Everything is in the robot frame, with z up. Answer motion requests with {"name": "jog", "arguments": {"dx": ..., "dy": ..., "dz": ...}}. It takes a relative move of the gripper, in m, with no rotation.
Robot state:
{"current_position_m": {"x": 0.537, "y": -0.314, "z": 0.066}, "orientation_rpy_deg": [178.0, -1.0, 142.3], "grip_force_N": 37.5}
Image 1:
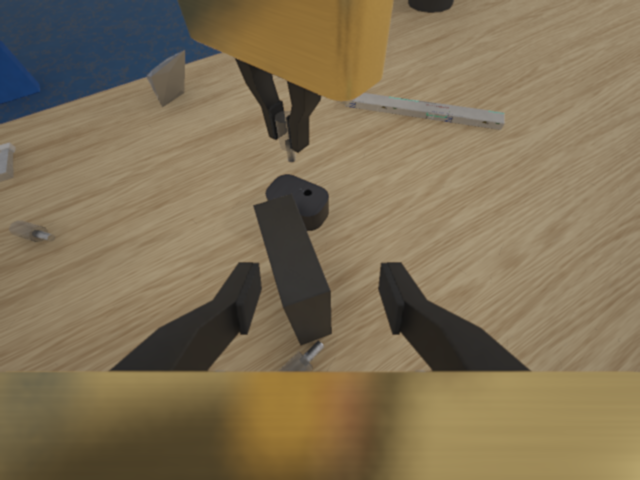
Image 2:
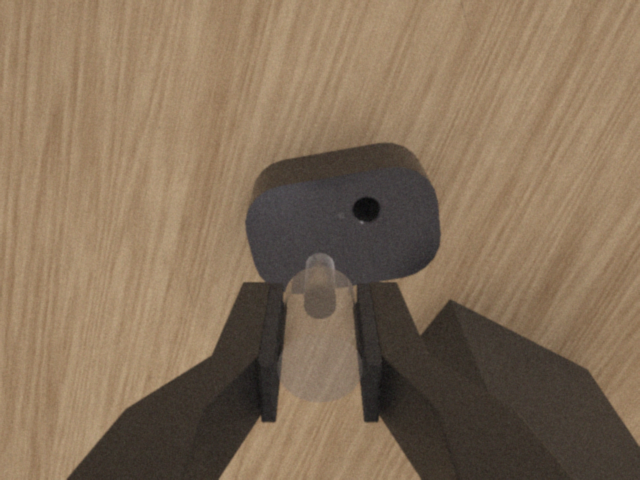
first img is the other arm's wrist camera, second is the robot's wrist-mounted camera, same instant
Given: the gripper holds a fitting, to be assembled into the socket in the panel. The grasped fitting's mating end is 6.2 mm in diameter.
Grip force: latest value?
37.5 N
